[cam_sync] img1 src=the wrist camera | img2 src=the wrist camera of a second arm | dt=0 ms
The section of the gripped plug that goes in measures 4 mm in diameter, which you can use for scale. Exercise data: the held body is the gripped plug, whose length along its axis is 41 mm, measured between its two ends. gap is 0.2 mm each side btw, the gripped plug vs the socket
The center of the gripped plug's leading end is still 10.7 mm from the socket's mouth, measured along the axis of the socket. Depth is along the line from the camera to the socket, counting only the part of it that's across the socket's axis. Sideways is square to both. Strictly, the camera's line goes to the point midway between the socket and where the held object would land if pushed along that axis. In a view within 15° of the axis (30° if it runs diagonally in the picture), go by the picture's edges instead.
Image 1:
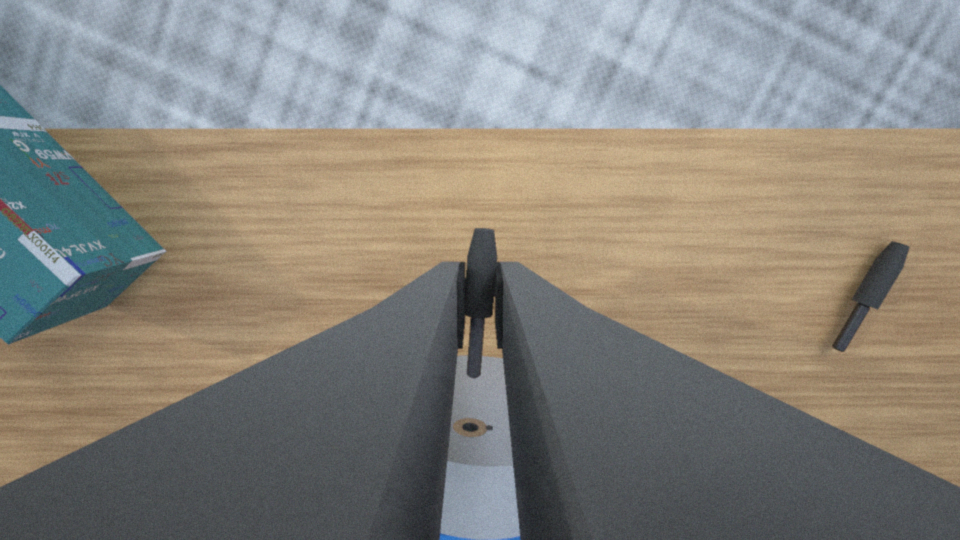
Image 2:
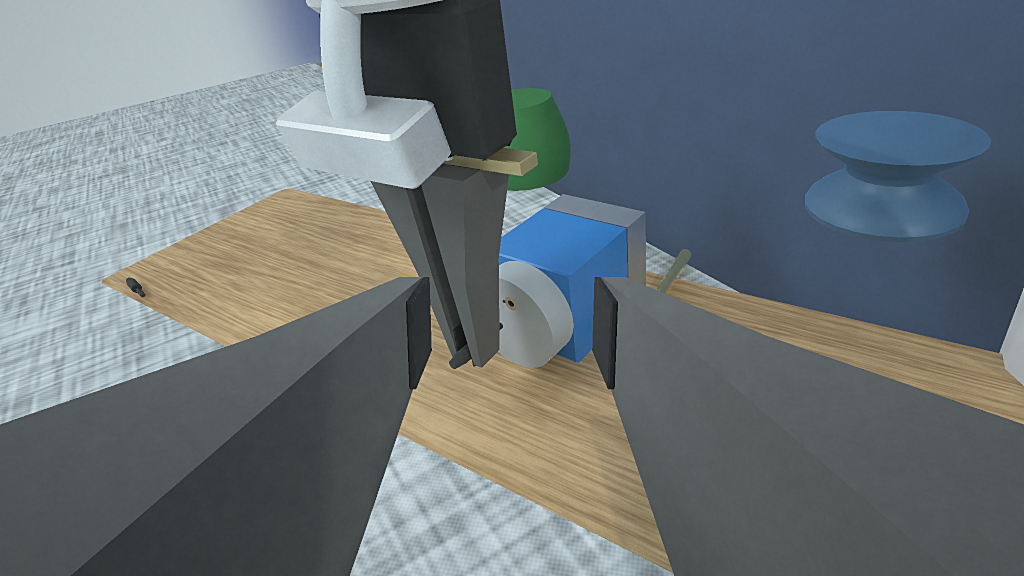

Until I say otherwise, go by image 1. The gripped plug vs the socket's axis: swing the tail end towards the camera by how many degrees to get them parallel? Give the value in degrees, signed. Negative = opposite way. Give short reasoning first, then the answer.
If it were straight, the gripped plug would be seen about 64° from end-on
It's seen about 64° from end-on
Its tail end leans 64 - 64 = 0°
Answer: 0
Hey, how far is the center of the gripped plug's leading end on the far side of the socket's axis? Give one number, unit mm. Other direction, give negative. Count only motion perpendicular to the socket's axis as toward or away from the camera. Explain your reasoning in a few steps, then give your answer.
Image 1: tip at (473, 376), socket at (470, 427)
Image 2: tip at (501, 324), socket at (510, 303)
Let g be the gap along the axis, d the offset away from image 1's camera, and s the offset to the right in image 1
s ≈ -0.2 mm
In image 1 it looks 13.4 mm out along the axis: 0.85 g + 0.52 d = 13.4
In image 2 it looks 5.9 mm across the axis (down is positive): 0.7 d - 0.72 s = 5.9
Solving: g = 10.7 mm, d = 8.2 mm
Answer: 8.2
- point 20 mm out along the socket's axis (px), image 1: (475, 356)
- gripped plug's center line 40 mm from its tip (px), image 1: (484, 232)
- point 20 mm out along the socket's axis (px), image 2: (488, 321)
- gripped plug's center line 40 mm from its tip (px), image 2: (453, 364)
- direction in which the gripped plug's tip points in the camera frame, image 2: [0.63, -0.49, 0.60]
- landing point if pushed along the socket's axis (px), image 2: (512, 315)
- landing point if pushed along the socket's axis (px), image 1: (470, 411)
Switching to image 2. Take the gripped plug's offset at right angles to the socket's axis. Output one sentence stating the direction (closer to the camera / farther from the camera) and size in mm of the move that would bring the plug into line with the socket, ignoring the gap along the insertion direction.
Move it 5.8 mm closer to the camera.
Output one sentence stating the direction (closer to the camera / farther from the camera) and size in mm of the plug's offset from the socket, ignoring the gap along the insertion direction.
The plug is 5.8 mm farther from the camera.
